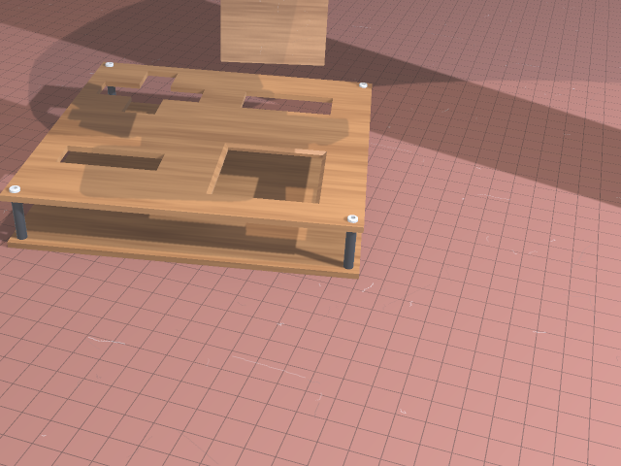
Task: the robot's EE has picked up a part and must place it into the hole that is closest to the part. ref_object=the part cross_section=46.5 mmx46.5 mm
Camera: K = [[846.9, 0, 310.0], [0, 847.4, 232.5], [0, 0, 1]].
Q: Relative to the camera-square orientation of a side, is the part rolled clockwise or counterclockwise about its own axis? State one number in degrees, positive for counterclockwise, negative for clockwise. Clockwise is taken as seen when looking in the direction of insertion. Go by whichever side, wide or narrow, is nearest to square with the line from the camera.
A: 0
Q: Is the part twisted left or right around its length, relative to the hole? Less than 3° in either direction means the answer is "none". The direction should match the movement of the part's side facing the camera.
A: right
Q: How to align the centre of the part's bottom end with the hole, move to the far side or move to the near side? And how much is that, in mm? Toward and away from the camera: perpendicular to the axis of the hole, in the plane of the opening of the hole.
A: near side, 5.7 mm
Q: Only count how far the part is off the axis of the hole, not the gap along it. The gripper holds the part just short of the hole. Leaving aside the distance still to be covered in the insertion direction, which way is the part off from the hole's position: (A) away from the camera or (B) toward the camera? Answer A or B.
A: A
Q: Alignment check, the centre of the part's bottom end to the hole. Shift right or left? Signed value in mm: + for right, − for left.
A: -0.2
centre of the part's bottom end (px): [273, 45]
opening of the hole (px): [269, 171]
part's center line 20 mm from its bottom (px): [274, 3]
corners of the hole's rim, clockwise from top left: [228, 144], [322, 152], [315, 201], [210, 192]
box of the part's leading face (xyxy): [220, 26, 324, 65]
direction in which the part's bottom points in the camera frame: [-0.05, 0.84, 0.54]
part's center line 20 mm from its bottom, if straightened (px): [274, 3]
